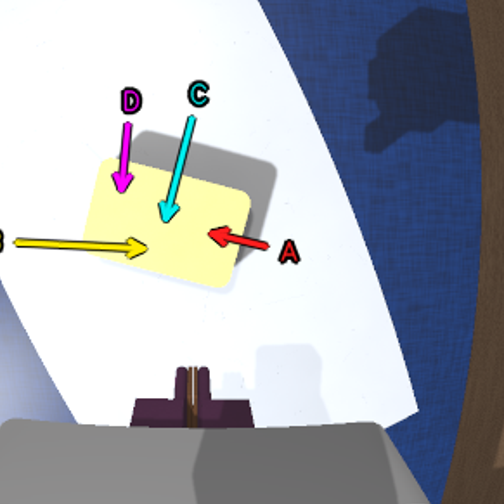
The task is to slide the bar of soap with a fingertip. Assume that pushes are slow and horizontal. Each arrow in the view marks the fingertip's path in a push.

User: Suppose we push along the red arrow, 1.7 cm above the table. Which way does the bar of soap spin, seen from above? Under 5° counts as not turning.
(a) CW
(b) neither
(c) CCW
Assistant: b
